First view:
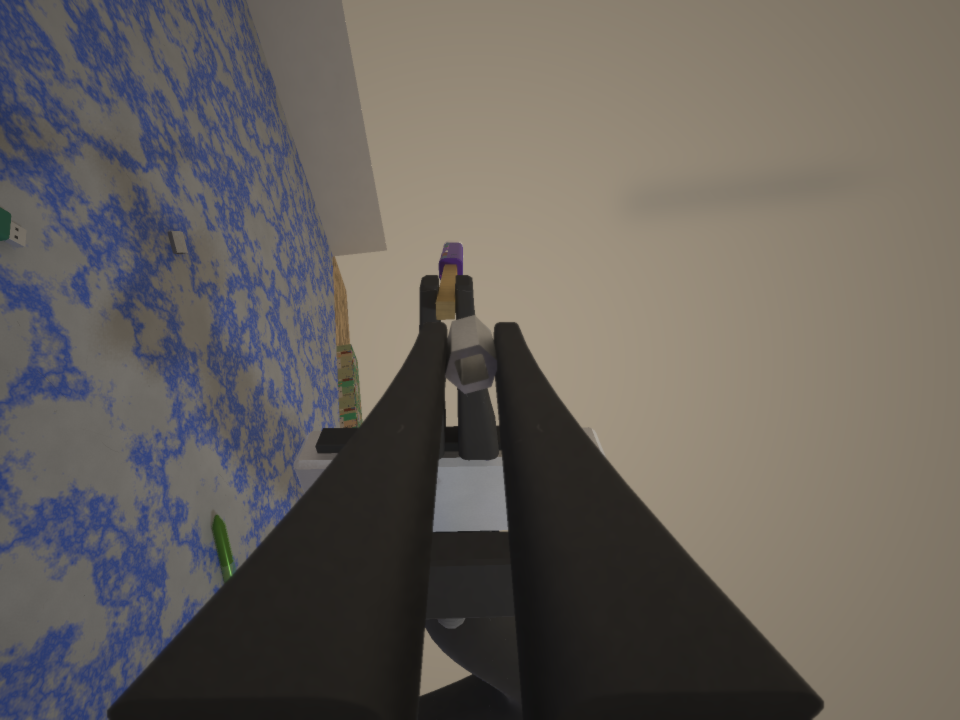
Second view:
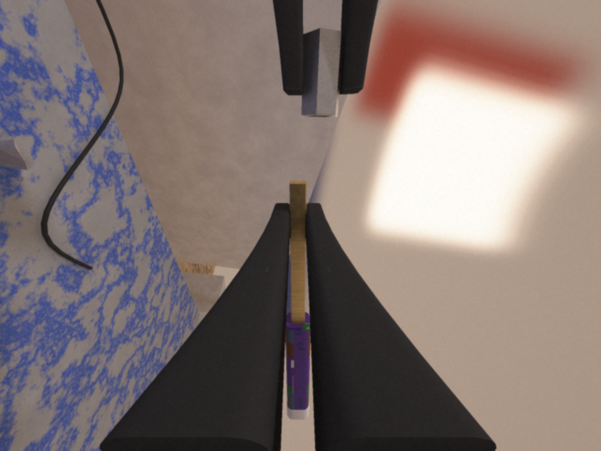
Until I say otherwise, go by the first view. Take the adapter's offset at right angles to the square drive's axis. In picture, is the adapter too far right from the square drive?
Yes

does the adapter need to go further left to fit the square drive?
yes

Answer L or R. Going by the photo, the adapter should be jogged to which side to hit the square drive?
L

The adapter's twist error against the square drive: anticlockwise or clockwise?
The twist error is anticlockwise.

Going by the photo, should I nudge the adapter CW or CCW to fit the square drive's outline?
Nudge it 15° CW.

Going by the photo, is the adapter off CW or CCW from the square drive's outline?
It's off 15° CCW.
